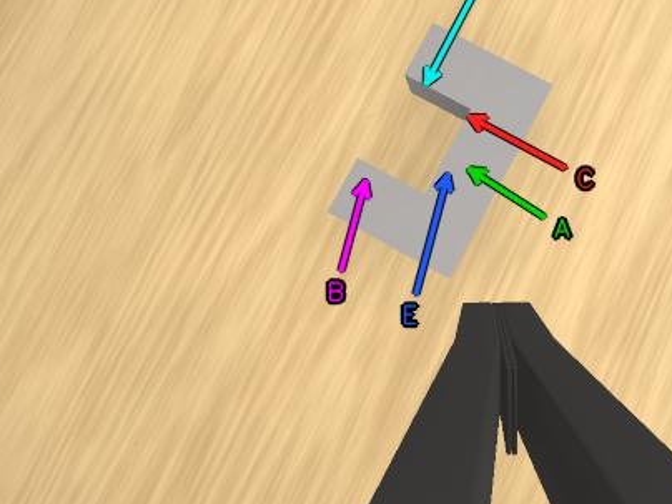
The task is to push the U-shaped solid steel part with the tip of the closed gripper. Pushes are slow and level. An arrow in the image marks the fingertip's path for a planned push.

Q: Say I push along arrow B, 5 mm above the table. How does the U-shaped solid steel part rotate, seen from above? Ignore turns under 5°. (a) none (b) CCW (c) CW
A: c
